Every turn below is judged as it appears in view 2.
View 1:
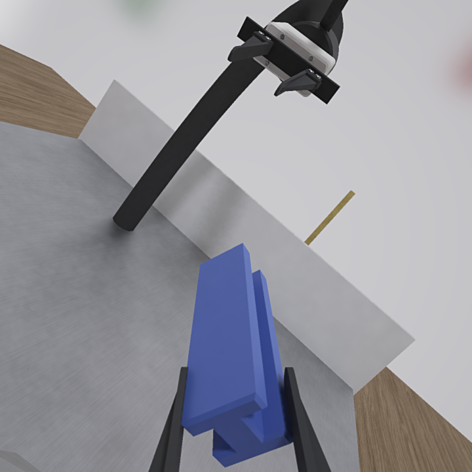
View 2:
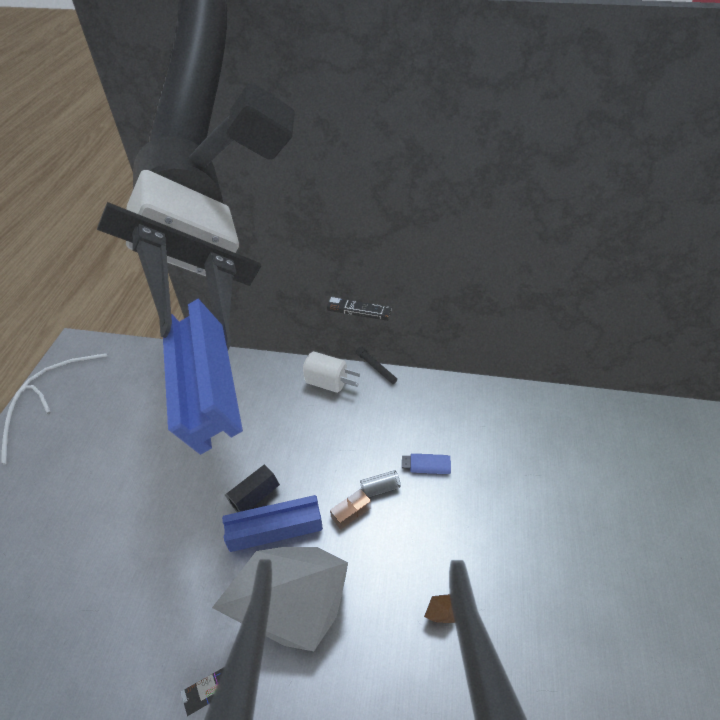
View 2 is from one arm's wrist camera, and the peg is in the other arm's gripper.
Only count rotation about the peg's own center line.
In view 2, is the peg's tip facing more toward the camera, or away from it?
toward
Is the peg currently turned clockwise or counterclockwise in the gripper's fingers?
clockwise
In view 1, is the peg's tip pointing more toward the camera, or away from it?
away
